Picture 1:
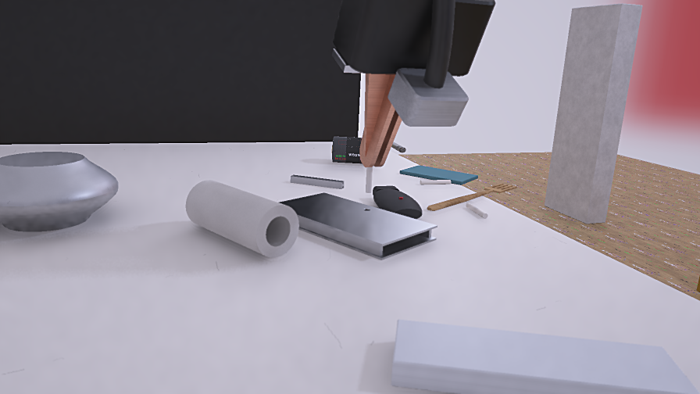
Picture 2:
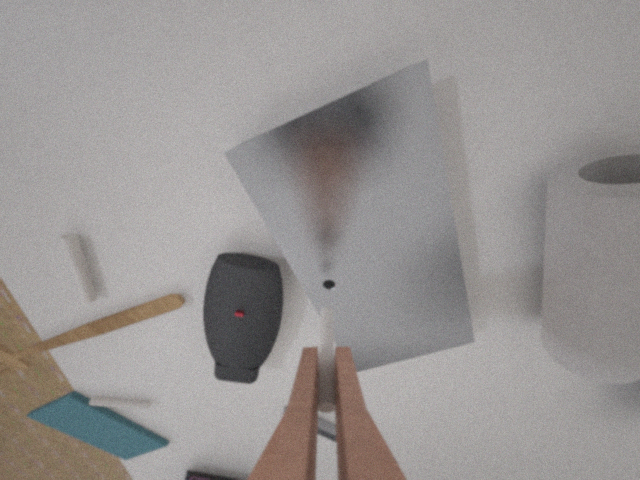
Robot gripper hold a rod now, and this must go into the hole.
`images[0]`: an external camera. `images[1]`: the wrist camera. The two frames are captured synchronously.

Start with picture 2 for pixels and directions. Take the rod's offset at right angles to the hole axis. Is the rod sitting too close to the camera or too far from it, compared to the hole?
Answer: Too far
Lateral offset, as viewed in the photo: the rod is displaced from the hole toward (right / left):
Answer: Left
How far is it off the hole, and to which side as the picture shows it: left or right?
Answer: 1 mm to the left
